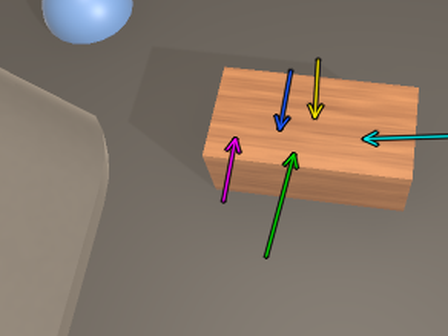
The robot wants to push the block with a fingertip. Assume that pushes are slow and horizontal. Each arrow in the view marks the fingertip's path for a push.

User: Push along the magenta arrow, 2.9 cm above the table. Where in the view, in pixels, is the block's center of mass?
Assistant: [314, 139]

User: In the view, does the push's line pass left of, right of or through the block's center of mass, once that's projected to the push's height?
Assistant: Left of it

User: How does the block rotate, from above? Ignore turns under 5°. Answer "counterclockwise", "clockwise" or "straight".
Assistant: clockwise
